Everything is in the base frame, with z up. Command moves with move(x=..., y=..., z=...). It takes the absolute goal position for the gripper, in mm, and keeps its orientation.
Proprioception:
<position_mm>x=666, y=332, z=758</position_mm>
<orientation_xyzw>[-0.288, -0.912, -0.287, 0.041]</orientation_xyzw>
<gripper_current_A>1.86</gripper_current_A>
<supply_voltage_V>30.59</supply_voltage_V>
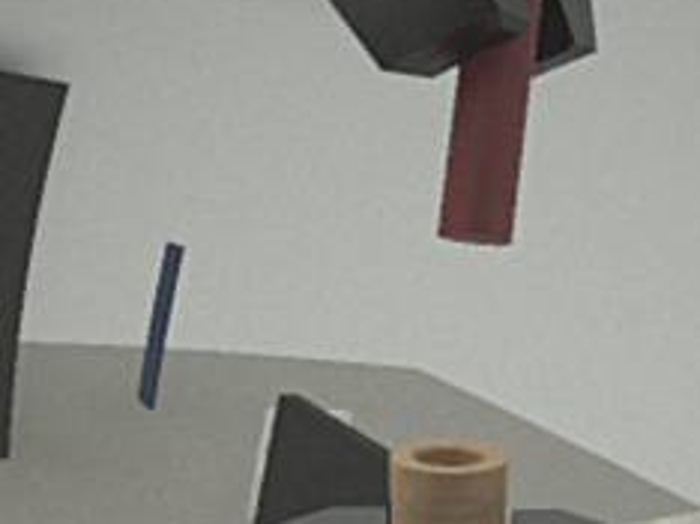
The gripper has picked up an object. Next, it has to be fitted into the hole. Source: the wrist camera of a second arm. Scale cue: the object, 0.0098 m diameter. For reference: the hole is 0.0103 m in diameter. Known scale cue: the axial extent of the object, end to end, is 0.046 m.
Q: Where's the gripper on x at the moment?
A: 666 mm
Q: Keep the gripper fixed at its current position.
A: move(x=666, y=332, z=758)
